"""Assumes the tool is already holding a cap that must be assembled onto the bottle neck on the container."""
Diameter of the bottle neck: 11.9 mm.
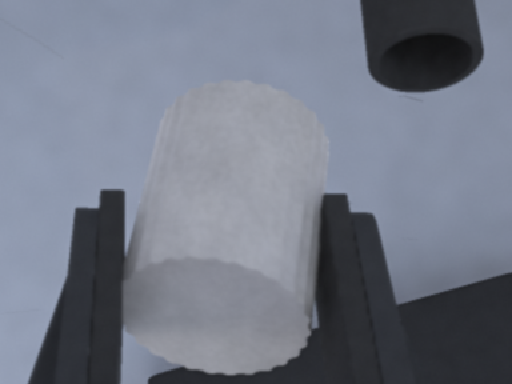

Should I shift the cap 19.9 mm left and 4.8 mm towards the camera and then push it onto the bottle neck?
No. That move goes the wrong way. Tilt the cap's rear end 8° right and 14° away from the camera, pivoting on its leading end. Shift the cap 19.9 mm right and 4.8 mm towards the camera. Then slide it straight on.

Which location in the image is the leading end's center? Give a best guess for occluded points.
(243, 143)

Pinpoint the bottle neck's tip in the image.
(425, 61)

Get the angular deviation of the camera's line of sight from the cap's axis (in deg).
46

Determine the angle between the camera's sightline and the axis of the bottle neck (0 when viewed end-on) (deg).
55

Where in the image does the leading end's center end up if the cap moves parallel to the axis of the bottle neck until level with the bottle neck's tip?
(241, 105)

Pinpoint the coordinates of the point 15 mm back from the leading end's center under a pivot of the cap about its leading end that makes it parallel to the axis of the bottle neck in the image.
(248, 269)
